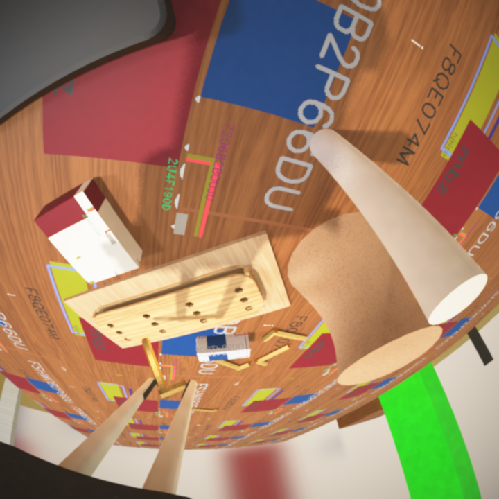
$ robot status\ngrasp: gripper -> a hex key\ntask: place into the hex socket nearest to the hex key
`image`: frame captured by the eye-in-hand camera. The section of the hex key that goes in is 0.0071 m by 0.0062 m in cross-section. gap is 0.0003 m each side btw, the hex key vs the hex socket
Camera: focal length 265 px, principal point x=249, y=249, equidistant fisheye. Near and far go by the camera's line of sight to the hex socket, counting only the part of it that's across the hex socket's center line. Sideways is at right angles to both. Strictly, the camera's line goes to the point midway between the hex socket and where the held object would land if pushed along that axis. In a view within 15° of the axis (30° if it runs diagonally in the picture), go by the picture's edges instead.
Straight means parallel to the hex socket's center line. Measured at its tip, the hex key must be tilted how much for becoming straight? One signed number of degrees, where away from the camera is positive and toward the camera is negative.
-10°
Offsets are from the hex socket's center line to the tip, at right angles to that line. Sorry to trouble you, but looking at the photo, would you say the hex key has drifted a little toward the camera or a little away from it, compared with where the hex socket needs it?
away
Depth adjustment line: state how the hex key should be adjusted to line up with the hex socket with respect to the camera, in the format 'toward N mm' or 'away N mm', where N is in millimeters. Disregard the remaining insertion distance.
toward 2.8 mm
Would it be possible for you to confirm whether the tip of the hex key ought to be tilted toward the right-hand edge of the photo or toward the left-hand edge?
It ought to be tilted toward the right-hand edge.
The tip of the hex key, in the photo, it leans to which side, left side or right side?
left
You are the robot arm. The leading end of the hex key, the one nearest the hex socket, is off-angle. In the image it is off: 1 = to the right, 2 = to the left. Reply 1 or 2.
2
